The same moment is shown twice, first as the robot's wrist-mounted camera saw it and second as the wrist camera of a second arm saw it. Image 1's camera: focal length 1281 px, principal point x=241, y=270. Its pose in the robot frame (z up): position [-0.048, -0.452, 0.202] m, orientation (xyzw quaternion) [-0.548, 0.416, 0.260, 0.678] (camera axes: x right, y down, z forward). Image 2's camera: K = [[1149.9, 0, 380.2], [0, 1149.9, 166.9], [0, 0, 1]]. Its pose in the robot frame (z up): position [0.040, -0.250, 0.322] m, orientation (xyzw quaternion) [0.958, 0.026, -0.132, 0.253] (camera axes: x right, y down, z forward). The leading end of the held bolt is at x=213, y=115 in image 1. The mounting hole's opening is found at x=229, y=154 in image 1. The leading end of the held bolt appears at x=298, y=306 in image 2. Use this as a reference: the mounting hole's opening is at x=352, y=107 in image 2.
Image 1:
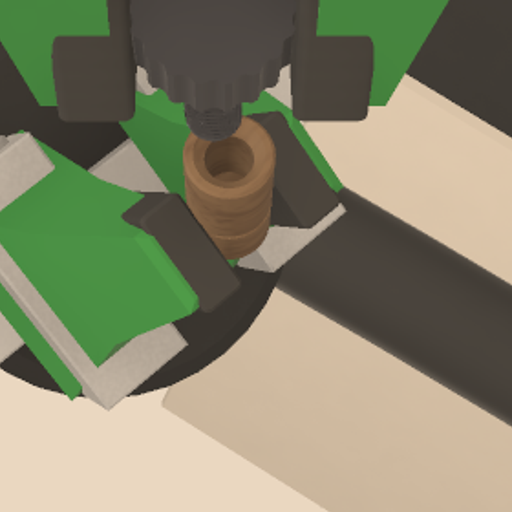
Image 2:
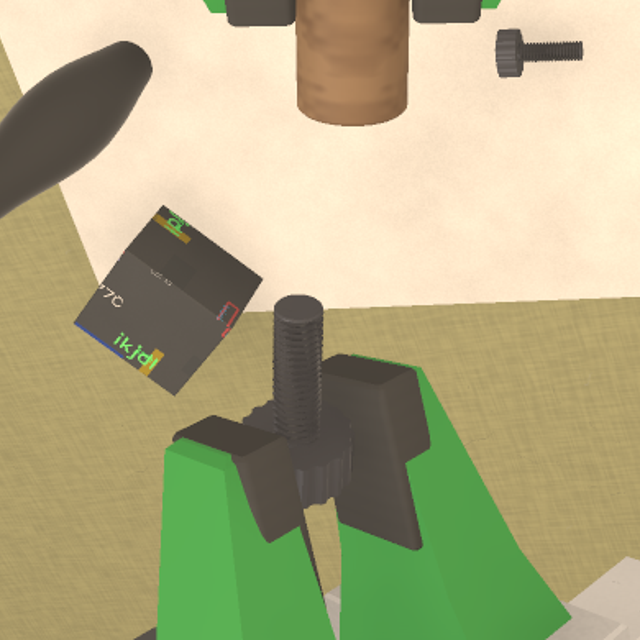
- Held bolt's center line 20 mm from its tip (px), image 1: x=212, y=28
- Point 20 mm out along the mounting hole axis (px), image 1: x=229, y=79
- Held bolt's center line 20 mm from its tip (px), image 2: x=296, y=441
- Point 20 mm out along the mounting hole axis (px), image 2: x=351, y=276
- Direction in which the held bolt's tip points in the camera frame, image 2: [0.05, -0.90, -0.44]
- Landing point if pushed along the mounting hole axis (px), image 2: x=294, y=93
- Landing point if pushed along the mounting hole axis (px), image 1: x=215, y=210
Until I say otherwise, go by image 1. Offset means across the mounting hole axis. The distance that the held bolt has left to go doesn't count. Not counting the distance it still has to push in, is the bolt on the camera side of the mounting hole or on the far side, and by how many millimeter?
On the camera side, 7.4 mm.
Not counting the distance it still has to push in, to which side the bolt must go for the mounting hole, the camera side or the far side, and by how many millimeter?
To the far side, 7.4 mm.
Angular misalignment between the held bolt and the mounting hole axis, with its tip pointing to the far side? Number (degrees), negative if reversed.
+3
